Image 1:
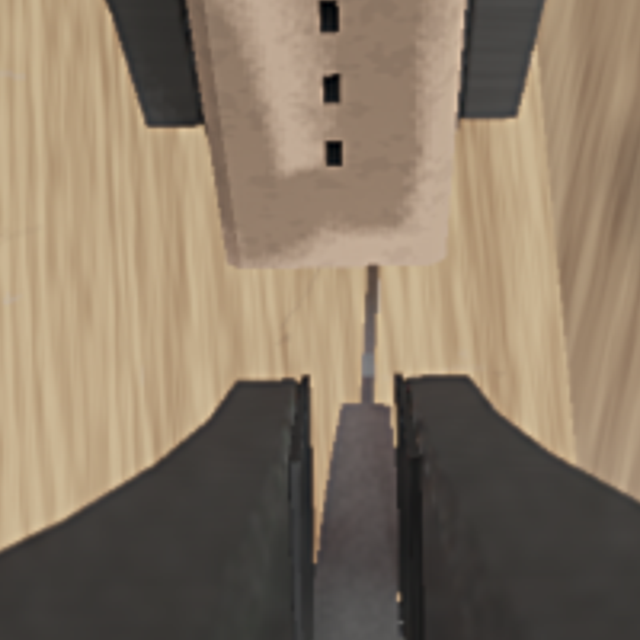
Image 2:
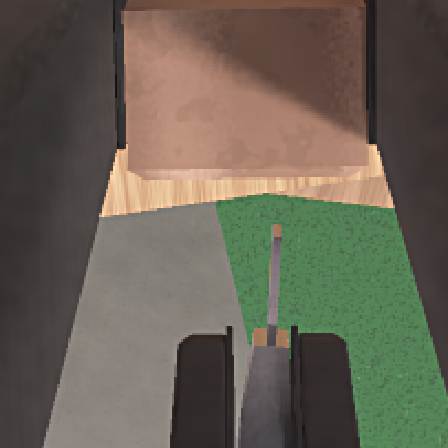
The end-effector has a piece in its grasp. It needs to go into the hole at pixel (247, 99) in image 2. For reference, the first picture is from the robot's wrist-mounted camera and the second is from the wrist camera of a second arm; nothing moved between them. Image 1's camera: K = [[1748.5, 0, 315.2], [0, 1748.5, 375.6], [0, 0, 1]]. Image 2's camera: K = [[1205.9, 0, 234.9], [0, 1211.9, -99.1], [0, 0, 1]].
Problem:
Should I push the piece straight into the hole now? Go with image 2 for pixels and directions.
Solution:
Not yet. Swing the piece's tail end 4 degrees to the right, pivoting on its tip. Shift the piece 3 mm to the left and 3 mm further from the camera. Then slide it straight in.
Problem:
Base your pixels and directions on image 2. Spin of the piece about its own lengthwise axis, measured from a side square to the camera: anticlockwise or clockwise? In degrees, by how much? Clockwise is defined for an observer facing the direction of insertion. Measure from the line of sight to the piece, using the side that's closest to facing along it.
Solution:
Hard to tell from this view: probably between 28 degrees clockwise and 3 degrees anticlockwise. A closer look or another angle would help.
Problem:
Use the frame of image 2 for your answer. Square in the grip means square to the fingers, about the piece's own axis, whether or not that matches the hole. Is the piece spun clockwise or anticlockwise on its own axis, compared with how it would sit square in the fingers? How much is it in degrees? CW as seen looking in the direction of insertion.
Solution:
Hard to tell from this view: somewhere between 9 degrees clockwise and 22 degrees anticlockwise. I'd look again from closer, or from another side.
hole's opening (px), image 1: (333, 154)
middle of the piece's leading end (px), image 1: (373, 274)
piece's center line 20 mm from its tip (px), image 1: (362, 503)
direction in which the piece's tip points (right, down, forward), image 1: [0.06, -0.90, 0.42]
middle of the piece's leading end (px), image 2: (277, 230)
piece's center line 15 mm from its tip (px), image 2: (269, 358)
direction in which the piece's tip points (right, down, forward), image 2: [0.05, -0.99, -0.12]
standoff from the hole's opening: 14 mm
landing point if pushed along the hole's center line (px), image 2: (275, 107)
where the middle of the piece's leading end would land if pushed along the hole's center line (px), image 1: (369, 130)
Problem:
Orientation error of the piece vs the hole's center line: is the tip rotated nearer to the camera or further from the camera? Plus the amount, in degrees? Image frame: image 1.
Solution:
0 degrees
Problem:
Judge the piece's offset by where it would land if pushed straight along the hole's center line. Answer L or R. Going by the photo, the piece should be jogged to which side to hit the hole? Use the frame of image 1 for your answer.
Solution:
L
